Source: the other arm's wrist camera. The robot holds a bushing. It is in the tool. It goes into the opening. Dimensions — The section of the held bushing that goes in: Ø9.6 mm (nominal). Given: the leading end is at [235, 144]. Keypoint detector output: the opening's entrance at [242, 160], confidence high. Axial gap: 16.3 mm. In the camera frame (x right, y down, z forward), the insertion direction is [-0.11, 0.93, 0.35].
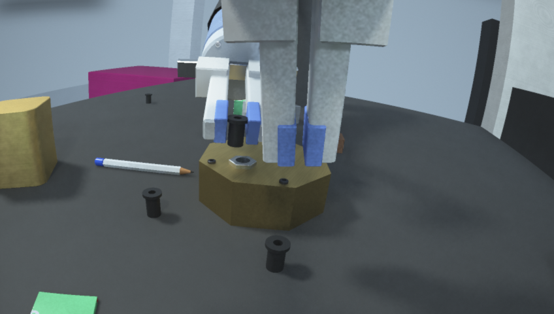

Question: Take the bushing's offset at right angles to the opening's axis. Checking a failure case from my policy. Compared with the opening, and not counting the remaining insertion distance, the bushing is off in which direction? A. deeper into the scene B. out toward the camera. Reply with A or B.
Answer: B
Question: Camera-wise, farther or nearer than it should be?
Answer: Nearer
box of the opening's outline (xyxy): [235, 157, 250, 162]
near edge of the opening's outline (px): [242, 162]
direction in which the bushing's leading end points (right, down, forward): [-0.14, 0.91, 0.39]
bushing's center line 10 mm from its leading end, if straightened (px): [236, 128]
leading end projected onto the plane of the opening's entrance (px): [233, 169]
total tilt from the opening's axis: 2.7 deg
